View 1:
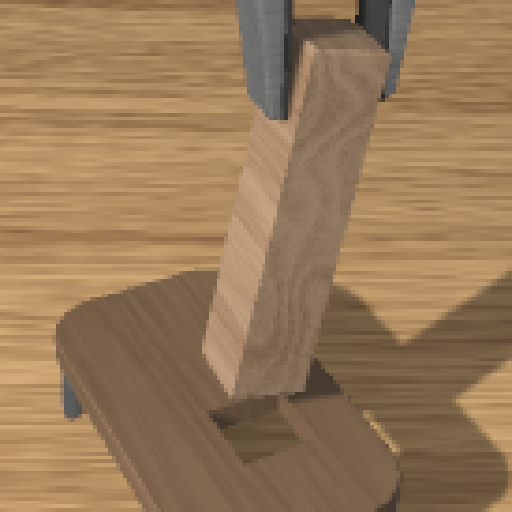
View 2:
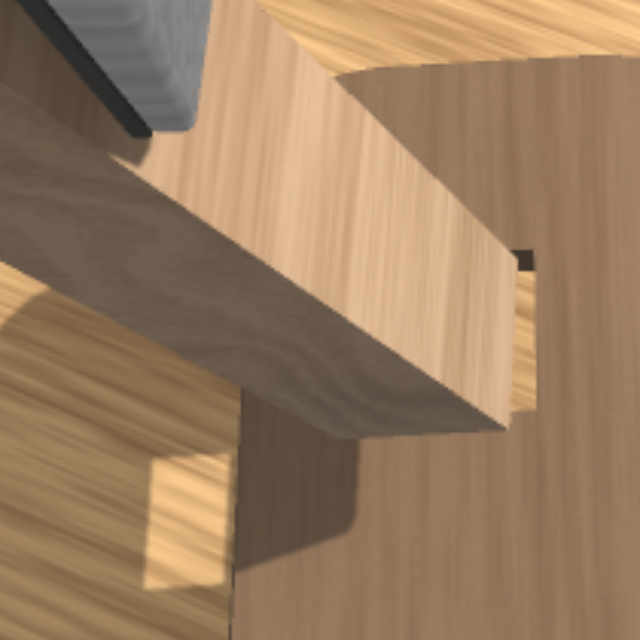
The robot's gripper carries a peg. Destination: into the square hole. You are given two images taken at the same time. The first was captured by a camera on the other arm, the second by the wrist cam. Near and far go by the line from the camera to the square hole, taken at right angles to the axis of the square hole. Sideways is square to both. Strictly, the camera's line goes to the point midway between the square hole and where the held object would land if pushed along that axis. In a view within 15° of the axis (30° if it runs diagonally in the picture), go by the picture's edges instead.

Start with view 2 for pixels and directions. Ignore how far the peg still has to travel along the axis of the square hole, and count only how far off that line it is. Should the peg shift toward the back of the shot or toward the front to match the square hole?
Toward the back

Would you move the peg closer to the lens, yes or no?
No

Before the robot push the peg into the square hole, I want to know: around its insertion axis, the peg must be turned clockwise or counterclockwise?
Counterclockwise

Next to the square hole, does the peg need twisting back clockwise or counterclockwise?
counterclockwise

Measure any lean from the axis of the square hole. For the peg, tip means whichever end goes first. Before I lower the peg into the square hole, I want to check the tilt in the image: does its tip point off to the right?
Yes

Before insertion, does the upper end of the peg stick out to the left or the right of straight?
left
